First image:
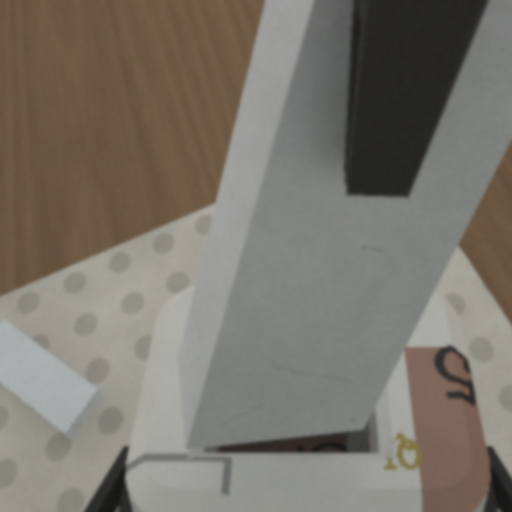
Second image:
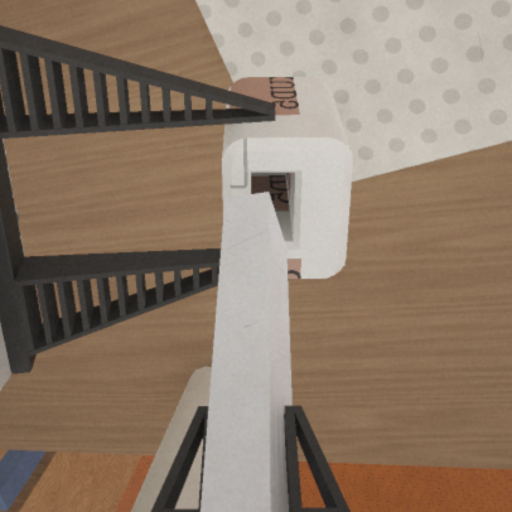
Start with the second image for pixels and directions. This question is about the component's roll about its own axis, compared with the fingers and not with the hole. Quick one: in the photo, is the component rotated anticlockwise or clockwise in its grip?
It's rotated anticlockwise in its grip.

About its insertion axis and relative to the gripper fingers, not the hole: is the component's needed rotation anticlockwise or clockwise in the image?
clockwise

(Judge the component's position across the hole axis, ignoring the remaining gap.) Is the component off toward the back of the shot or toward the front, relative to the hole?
Toward the front

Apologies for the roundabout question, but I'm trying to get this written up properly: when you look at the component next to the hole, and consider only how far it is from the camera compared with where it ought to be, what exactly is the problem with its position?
It's too close to the camera

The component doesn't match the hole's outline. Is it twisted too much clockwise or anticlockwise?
anticlockwise

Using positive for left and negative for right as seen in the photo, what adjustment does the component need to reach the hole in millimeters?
-4.1 mm

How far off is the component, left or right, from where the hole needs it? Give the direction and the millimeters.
4.1 mm left

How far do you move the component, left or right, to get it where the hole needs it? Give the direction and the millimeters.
4.1 mm right

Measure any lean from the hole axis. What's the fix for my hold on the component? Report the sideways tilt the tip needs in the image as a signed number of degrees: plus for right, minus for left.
-2°

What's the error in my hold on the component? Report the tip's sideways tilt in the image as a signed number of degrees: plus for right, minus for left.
2°

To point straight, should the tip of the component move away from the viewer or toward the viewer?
away

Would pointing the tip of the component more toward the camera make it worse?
Yes

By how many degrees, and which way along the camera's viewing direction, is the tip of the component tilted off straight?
13° toward the camera
